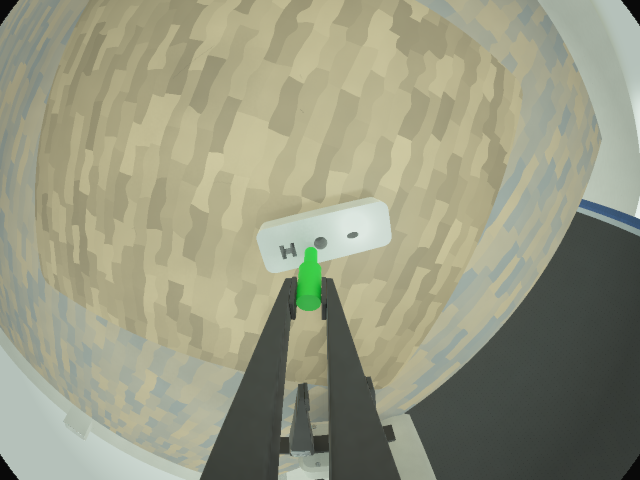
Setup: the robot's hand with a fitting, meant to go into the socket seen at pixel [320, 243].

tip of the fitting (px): [311, 251]
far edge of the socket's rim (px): [322, 249]
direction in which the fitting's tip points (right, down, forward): [0.00, -0.54, 0.84]
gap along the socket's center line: 3.7 mm
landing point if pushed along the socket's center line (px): [310, 249]
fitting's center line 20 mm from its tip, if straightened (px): [314, 266]
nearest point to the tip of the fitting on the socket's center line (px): [321, 245]
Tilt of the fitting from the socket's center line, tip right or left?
right
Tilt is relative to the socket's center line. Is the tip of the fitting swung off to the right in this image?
Yes.
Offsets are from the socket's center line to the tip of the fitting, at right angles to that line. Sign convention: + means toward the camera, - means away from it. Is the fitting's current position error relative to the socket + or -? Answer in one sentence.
The error is -.
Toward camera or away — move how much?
2.2 mm toward the camera.
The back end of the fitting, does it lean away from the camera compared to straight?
Yes
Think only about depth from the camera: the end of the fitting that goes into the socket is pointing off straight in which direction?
Toward the camera
